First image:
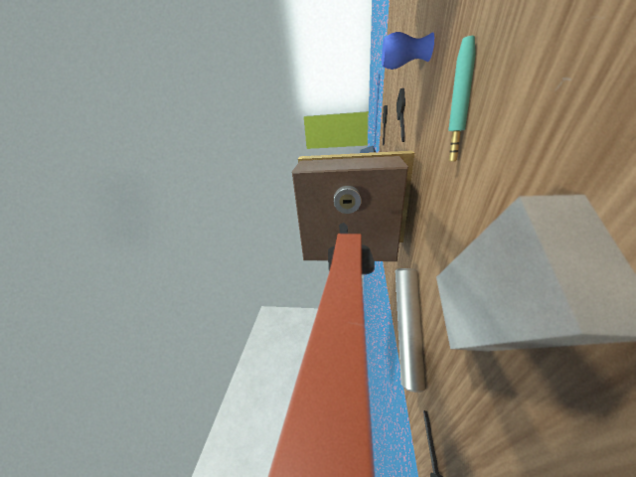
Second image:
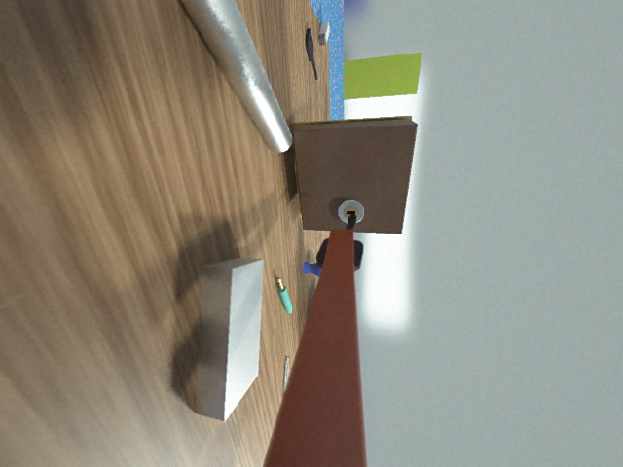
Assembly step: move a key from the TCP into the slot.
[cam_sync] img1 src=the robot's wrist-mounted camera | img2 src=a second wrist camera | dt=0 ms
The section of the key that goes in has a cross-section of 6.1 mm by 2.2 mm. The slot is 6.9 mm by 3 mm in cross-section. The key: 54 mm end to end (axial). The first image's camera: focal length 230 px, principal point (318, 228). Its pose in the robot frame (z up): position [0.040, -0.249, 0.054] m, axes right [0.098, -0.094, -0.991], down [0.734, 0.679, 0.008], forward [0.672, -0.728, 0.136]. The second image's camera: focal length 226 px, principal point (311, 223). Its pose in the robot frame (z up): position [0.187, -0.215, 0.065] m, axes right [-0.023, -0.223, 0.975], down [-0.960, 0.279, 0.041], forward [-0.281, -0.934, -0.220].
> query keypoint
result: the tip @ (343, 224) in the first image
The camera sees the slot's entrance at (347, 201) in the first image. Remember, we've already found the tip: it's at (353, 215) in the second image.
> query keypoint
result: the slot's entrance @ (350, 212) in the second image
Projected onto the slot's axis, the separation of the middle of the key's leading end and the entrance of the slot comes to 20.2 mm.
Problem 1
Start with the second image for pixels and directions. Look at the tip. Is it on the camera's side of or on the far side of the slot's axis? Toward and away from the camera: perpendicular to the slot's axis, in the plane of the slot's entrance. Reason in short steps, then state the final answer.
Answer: The second image: tip at (353, 215), slot at (350, 212)
The first image: tip at (343, 224), slot at (347, 201)
Let g be the gap along the axis, d the offset away from the second image's camera, and s the offset to the right in the second image
s ≈ 2.0 mm
In the second image it looks 1.5 mm out along the axis: 0.45 g + 0.89 d - 0.01 s = 1.5
In the first image it looks 15.7 mm out along the axis: 0.39 g - 0.92 d - 0.07 s = 15.7
Solving: g = 20.4 mm, d = -8.6 mm
Final answer: camera's side
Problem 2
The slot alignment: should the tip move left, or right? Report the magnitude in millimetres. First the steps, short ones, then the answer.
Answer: Tip at (353, 215), slot at (350, 212)
Gap along the axis ≈ 20.2 mm
Pushed straight in, it lands at (354, 203)
Its miss has a component of 2.6 px right
Scale that way ≈ 1.3 px/mm
Offset = 2.6 / 1.3 = 2.0 mm
Final answer: left, 2.0 mm
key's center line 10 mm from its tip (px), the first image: (344, 230)
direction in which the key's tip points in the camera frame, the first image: [0.01, -0.45, 0.89]
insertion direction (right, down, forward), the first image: [0.11, -0.49, 0.86]
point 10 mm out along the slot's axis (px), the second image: (349, 218)
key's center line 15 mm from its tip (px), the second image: (349, 226)
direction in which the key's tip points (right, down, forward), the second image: [0.31, -0.52, 0.80]
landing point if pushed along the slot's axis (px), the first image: (343, 211)
